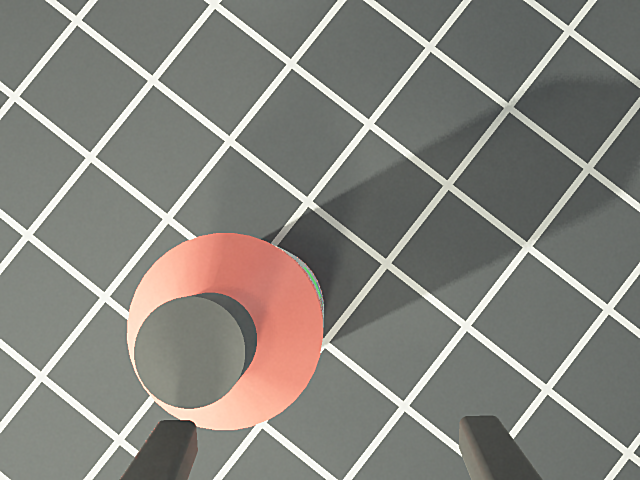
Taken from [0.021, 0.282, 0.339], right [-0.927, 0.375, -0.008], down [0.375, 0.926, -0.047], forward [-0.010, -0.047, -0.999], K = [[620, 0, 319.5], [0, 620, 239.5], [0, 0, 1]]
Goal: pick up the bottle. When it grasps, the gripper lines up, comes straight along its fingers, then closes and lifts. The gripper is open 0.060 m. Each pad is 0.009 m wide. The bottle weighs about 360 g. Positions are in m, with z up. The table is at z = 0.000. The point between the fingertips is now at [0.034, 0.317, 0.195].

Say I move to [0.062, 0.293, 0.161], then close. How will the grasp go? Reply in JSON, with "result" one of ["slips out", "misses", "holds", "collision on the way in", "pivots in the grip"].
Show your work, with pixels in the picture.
Open fingertips: [101, 361] and [311, 358]
Their height above the table: 0.161 m
Way in: clear.
The fingers overlap it by 0.023 m from their tips.
Width at the pads: 0.027 m
Once gripped, the pads press on it about 10° from head-on.
Weight: about 360 g
Center of mass: [245, 318]
The pads can hold that.
Answer: {"result": "holds"}
